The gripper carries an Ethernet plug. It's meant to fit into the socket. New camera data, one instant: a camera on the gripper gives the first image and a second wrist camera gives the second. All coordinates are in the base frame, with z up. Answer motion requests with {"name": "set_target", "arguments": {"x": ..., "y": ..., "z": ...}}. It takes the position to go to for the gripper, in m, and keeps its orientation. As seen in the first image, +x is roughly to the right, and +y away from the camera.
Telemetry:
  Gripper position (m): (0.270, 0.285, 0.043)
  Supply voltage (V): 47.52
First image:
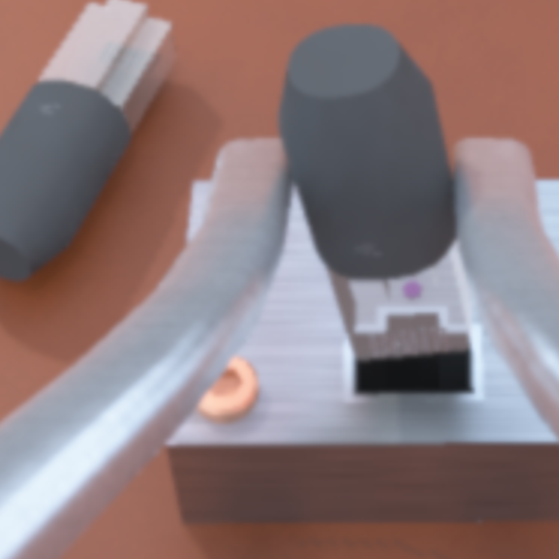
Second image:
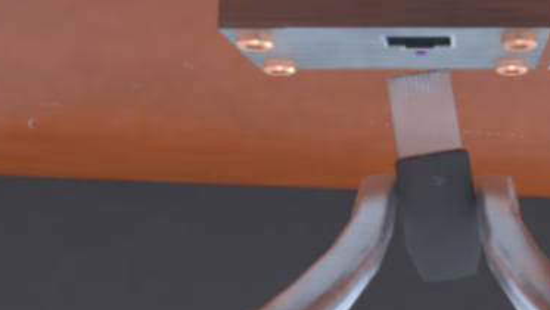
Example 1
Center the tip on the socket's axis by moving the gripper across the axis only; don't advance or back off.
{"name": "set_target", "arguments": {"x": 0.270, "y": 0.285, "z": 0.043}}
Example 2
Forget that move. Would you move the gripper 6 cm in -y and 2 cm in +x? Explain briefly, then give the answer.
Now at (0.270, 0.285, 0.043)
Move by (0.020, -0.060, 0.000)
x: 0.270 + 0.020 = 0.290
y: 0.285 - 0.060 = 0.225
z: 0.043 + 0.000 = 0.043
Answer: {"name": "set_target", "arguments": {"x": 0.290, "y": 0.225, "z": 0.043}}
